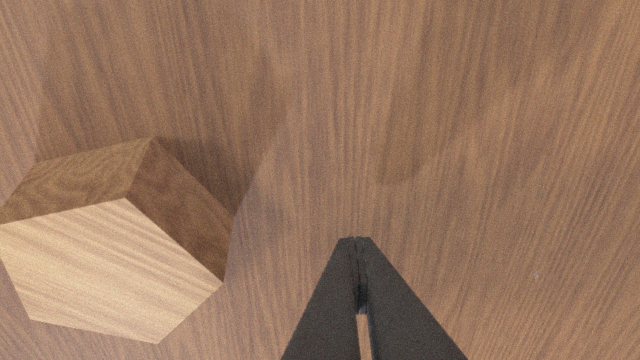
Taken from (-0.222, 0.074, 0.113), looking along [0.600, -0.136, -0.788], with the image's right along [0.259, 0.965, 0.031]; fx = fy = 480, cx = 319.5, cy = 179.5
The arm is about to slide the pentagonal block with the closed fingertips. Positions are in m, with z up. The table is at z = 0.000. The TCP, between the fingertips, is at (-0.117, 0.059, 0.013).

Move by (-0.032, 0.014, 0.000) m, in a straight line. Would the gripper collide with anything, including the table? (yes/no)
no
